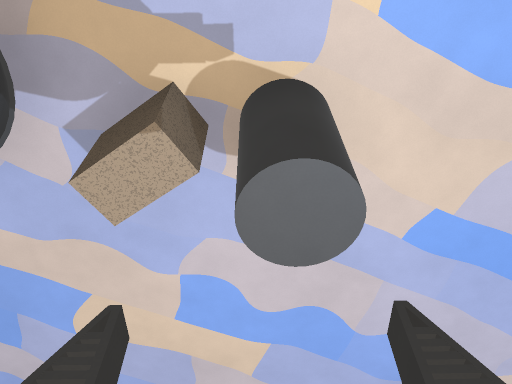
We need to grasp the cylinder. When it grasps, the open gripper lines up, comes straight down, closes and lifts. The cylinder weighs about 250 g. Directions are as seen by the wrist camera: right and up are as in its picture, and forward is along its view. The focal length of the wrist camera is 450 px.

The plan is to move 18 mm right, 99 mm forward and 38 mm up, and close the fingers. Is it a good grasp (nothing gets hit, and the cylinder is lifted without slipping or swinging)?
Yes.
